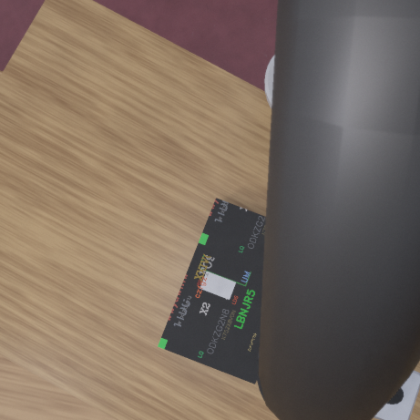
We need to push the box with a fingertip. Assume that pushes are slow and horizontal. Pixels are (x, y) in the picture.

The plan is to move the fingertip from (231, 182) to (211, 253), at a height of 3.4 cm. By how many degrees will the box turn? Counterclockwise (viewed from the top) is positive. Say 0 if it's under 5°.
15
